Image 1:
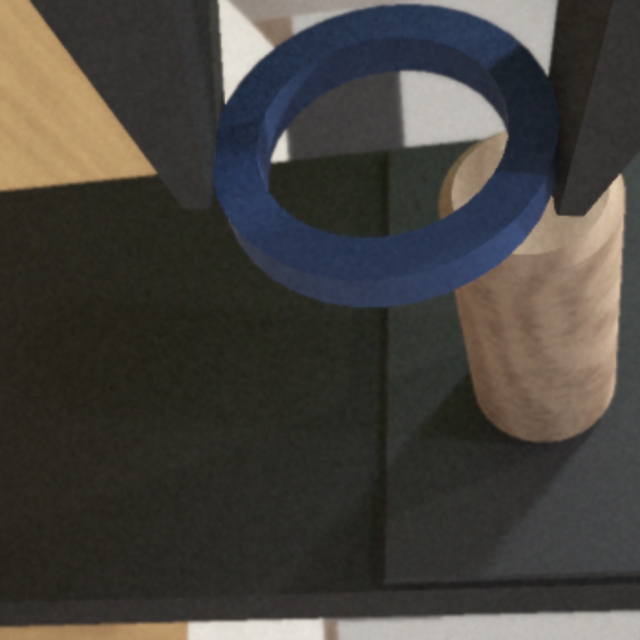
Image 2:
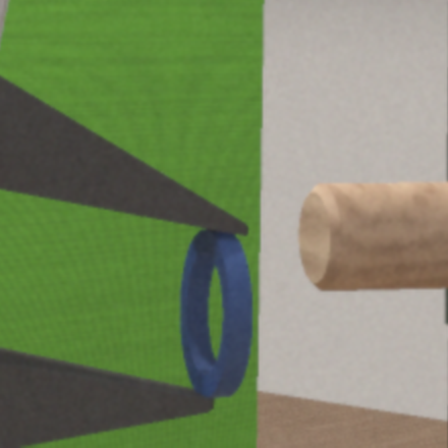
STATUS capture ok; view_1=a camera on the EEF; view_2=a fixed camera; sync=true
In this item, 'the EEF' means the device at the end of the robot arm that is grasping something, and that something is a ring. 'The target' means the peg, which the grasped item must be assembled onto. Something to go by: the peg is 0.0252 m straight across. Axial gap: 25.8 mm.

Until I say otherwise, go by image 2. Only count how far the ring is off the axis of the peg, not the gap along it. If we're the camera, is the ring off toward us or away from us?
toward us
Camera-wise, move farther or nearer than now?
Farther
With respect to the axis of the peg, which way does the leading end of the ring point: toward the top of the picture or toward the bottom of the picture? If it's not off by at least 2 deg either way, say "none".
none
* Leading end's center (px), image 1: (387, 164)
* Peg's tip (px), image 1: (529, 189)
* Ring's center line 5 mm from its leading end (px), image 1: (380, 134)
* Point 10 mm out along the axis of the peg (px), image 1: (525, 141)
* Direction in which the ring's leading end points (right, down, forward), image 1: [0.18, 0.46, 0.87]
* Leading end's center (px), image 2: (226, 312)
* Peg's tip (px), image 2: (313, 237)
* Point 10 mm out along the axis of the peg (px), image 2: (273, 238)
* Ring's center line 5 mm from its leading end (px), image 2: (205, 312)
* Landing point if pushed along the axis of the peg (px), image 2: (334, 310)
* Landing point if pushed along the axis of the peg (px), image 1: (418, 286)
